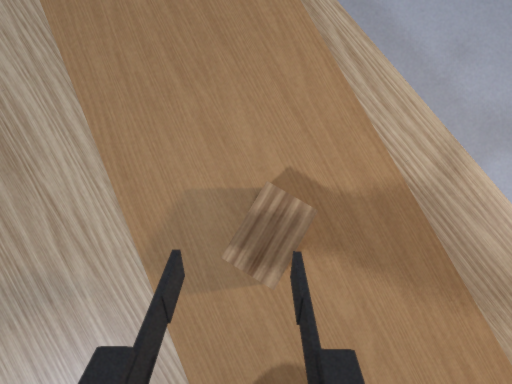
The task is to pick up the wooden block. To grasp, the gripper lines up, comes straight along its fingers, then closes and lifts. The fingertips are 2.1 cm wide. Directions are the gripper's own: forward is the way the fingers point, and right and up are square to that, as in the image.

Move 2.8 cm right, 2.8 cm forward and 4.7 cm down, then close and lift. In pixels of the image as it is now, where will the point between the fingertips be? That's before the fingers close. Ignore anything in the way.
[276, 280]

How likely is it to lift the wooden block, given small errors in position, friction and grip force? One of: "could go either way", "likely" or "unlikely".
unlikely

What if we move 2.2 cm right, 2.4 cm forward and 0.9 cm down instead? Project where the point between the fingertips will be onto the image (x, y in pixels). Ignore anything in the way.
[271, 248]

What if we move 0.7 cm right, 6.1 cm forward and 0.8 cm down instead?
[251, 214]
